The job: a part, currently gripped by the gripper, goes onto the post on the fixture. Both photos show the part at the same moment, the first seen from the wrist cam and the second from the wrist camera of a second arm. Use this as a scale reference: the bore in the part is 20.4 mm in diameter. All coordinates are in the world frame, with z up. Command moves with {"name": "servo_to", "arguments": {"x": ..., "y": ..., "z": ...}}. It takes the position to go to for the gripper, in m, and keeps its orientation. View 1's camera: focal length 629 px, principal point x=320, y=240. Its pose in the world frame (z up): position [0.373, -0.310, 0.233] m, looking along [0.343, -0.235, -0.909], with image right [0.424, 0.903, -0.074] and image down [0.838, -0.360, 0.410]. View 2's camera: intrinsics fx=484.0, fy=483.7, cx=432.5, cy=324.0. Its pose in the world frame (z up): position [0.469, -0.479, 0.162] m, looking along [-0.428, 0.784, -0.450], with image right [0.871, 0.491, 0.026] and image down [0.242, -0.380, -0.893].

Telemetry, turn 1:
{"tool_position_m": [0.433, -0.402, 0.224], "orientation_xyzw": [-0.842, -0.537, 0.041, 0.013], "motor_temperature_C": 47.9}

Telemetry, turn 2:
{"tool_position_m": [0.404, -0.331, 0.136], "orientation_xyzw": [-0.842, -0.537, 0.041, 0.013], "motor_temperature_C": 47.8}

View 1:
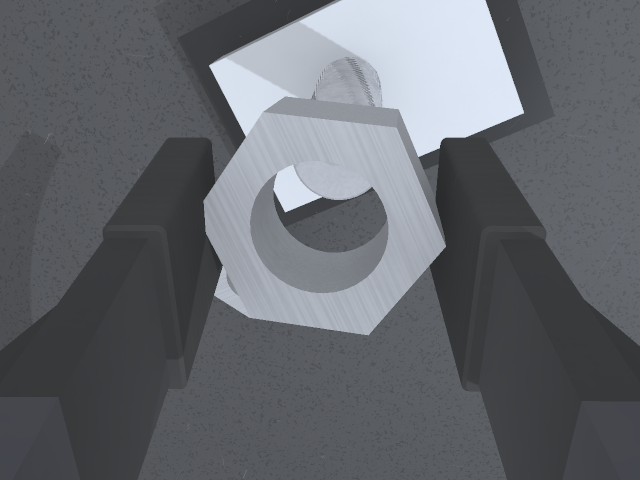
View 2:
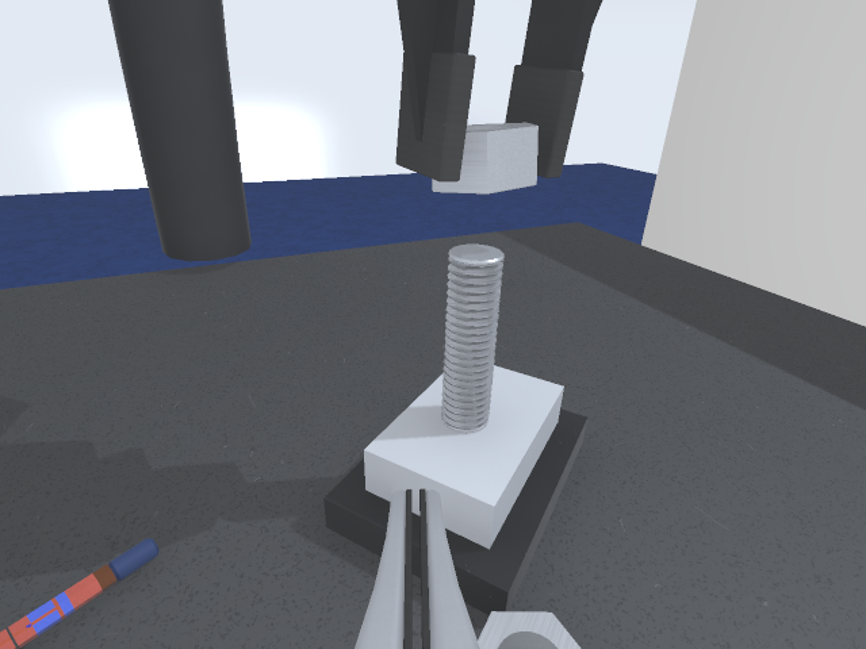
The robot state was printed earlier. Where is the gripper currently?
[0.404, -0.331, 0.136]
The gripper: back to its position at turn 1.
{"name": "servo_to", "arguments": {"x": 0.433, "y": -0.402, "z": 0.224}}
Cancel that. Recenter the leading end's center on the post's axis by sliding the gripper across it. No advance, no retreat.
{"name": "servo_to", "arguments": {"x": 0.404, "y": -0.331, "z": 0.136}}
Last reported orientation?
[-0.842, -0.537, 0.041, 0.013]
